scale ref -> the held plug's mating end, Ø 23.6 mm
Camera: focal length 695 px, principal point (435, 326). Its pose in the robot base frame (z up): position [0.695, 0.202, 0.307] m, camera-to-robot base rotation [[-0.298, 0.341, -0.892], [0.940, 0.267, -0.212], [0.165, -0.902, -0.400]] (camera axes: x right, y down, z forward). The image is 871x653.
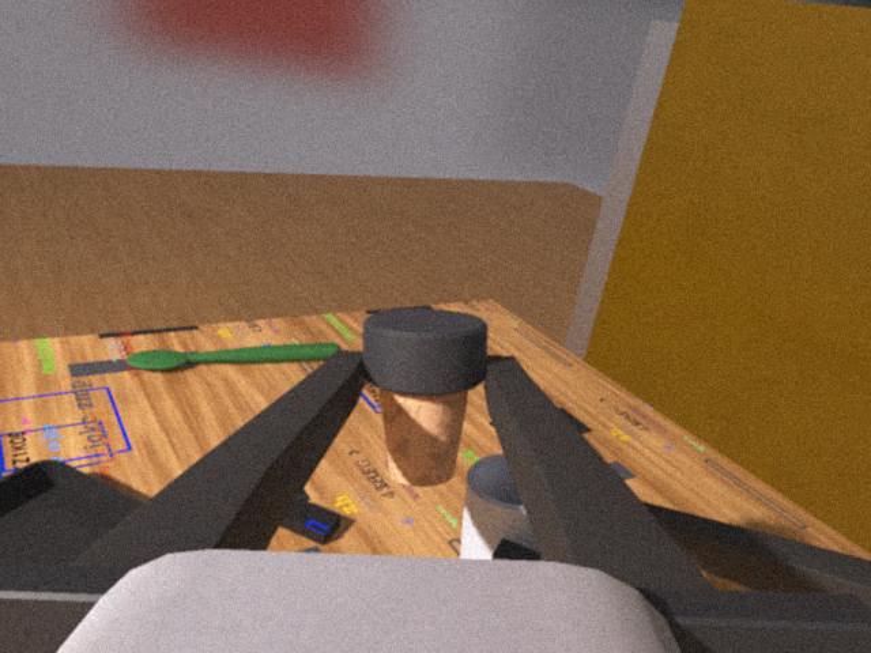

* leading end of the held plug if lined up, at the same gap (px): (518, 461)
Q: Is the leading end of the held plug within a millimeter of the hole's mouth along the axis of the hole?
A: no
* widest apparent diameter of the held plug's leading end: 64 px
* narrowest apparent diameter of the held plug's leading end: 27 px
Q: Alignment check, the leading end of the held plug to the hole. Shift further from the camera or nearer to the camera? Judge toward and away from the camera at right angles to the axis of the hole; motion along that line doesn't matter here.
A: further
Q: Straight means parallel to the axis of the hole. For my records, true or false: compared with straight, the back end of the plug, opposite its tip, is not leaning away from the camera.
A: False
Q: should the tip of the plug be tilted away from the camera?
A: yes
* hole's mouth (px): (516, 480)
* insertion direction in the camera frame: [-0.05, 0.93, 0.36]
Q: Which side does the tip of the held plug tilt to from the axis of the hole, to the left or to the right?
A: right
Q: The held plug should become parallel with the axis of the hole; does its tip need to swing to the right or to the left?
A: left
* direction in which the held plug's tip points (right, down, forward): [-0.03, 0.98, 0.22]
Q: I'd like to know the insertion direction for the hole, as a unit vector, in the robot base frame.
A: [0.01, 0.12, -0.99]
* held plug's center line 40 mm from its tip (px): (425, 331)
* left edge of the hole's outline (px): (475, 476)
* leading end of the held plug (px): (422, 472)
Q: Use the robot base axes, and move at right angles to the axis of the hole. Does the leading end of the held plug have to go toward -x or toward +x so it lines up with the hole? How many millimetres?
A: -x, 15.5 mm
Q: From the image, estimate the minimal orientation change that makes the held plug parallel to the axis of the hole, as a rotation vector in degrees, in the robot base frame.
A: [-4, 8, 1]
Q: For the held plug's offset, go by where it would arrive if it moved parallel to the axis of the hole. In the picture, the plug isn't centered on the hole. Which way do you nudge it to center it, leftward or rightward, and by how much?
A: Rightward, 26.9 mm
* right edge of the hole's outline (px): (558, 484)
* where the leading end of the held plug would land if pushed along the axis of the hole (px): (421, 491)
